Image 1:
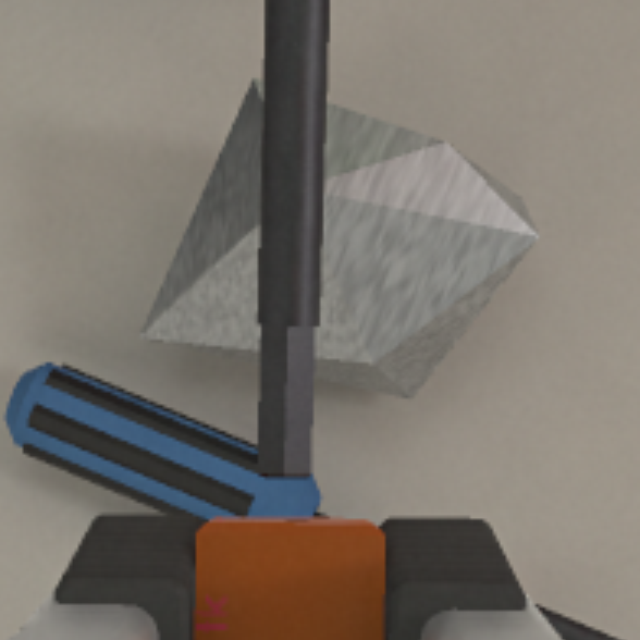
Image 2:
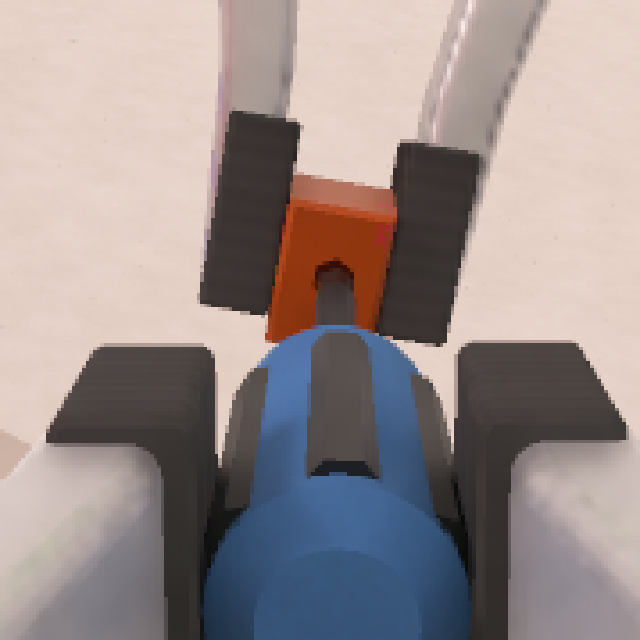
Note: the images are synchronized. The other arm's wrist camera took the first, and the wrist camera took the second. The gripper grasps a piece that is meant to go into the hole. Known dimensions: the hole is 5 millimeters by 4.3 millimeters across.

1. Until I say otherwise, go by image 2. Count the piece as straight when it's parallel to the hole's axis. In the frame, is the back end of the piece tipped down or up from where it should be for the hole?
up
